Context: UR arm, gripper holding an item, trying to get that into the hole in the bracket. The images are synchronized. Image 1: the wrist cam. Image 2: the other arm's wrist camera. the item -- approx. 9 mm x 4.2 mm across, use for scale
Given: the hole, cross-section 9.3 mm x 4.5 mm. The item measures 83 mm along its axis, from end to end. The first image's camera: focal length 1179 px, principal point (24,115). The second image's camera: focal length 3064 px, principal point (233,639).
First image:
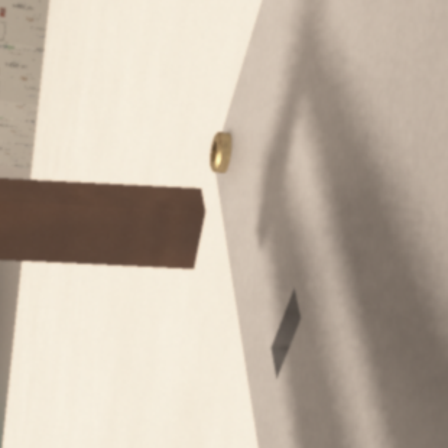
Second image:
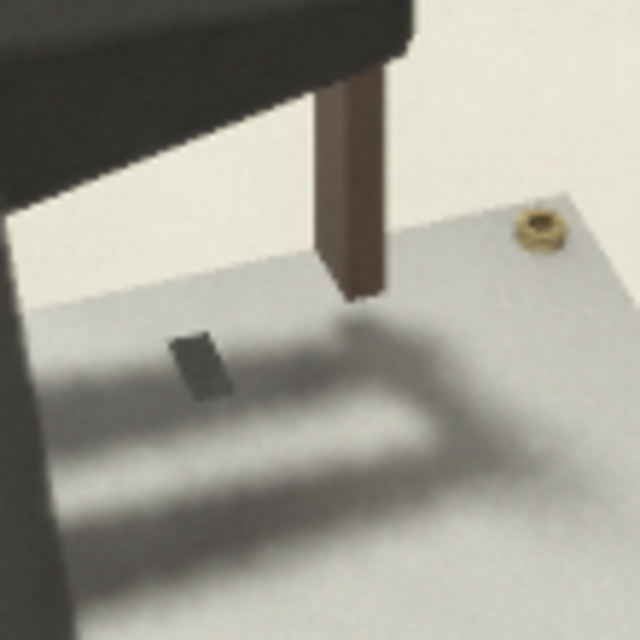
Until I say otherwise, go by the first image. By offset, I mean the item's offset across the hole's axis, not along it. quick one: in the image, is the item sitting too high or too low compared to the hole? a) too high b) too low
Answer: a

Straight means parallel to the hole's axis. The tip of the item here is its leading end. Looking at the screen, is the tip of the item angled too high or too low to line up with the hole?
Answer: Too high

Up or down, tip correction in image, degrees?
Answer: Down 5°

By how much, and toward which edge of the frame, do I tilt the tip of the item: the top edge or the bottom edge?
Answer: 5° toward the bottom edge

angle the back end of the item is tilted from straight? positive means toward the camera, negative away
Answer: -2°

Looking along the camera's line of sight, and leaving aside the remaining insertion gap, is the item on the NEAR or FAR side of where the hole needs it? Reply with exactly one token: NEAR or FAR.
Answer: FAR

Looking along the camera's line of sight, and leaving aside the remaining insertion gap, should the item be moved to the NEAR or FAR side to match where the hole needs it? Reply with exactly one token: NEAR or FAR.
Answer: NEAR

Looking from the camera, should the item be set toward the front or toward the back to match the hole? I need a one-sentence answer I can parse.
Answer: It should be set toward the front.
